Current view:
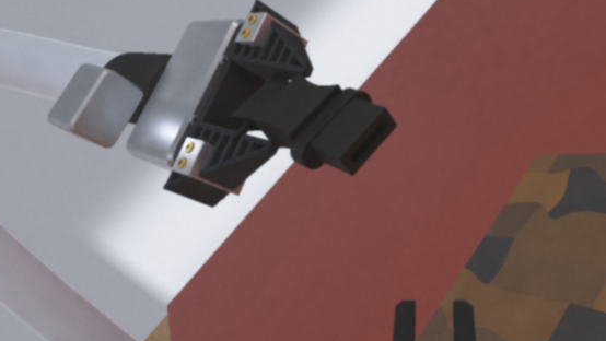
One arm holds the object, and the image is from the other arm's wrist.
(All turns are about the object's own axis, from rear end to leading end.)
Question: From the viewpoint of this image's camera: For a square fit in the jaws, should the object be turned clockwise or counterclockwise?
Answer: counterclockwise
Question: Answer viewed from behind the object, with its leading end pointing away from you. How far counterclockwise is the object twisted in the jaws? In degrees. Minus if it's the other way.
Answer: +19.8
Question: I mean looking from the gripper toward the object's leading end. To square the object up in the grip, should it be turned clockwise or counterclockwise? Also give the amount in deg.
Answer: clockwise, 19.8°
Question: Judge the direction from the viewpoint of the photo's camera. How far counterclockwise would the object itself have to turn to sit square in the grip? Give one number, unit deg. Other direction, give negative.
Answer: +19.8
